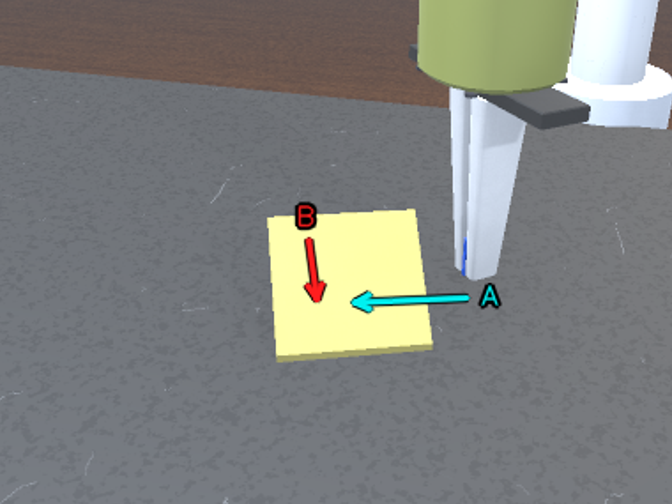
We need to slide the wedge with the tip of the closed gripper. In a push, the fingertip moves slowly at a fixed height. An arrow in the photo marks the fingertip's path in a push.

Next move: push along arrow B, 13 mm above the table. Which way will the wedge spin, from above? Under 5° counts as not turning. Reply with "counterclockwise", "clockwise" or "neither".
counterclockwise

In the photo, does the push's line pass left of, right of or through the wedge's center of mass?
Left of it

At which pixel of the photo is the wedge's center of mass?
[347, 286]

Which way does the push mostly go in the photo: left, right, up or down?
down

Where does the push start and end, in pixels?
From [308, 240] to [316, 298]
